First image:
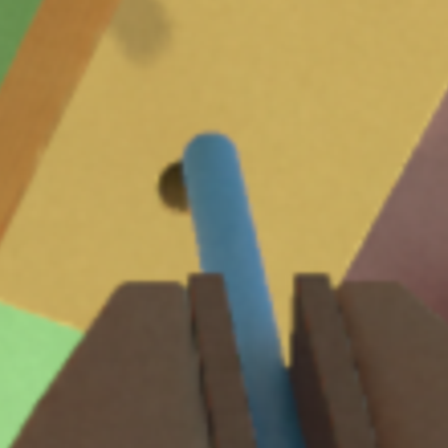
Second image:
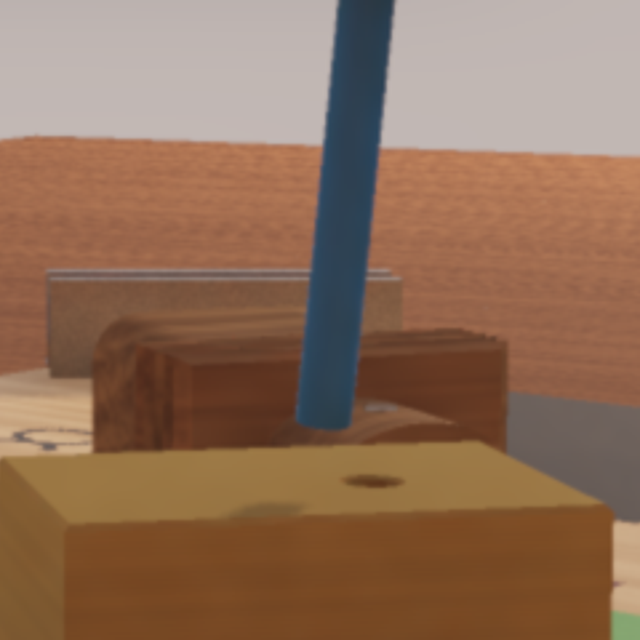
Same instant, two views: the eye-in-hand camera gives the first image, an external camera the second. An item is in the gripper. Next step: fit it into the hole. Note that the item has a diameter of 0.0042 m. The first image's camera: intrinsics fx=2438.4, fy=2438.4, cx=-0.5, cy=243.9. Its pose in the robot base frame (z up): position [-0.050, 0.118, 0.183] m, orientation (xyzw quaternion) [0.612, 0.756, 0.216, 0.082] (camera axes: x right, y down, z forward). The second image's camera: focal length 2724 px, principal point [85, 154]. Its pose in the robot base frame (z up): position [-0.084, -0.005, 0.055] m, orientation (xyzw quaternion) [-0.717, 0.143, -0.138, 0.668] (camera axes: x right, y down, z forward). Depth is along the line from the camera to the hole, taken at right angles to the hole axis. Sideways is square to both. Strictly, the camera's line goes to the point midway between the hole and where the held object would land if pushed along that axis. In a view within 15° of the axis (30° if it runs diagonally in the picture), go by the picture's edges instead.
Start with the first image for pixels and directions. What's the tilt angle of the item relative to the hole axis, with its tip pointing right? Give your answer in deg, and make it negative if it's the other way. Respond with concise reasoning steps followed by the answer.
Tip at [209, 157]
30 mm back along its center line: [247, 343]
If it were straight, that would be at [313, 345]
The difference has a component of 57.6 px left
At about 15.92 px/mm, that's 57.6 / 15.92 = 3.6 mm
Its back end leans asin(3.6 / 30) = 7° that way, so its tip points right
=> 7
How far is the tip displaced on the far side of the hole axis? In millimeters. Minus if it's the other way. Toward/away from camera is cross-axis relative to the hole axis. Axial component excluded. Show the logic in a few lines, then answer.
The first image: tip at [209, 157], hole at [186, 186]
The second image: tip at [323, 422], hole at [372, 481]
Let g be the gap along the axis, d the offset away from the first image's camera, and s the offset to the right in the first image
s ≈ 2.6 mm
In the first image it looks -1.1 mm out along the axis: 0.46 g + 0.89 d - 0.01 s = -1.1
In the second image it looks 4.3 mm out along the axis: 0.98 g + 0.17 d + 0.06 s = 4.3
Solving: g = 4.9 mm, d = -3.7 mm
=> -3.7
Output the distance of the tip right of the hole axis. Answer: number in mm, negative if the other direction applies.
2.6
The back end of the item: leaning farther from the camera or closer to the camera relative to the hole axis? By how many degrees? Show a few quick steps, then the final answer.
If it were straight, the item would be seen about 27° from end-on
It's seen about 23° from end-on
Its back end leans 27 - 23 = 4° closer to the camera, so its tip points farther from the camera
=> 4° closer
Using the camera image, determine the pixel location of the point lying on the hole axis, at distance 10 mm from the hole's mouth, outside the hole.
[214, 241]
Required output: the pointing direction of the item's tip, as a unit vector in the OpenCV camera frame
[0.00, -0.42, 0.91]
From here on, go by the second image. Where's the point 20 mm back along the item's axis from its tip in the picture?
[350, 158]
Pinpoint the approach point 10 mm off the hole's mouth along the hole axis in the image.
[373, 349]
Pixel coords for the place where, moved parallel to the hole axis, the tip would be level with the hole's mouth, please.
[322, 486]
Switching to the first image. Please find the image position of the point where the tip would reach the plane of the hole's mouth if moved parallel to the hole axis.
[196, 132]
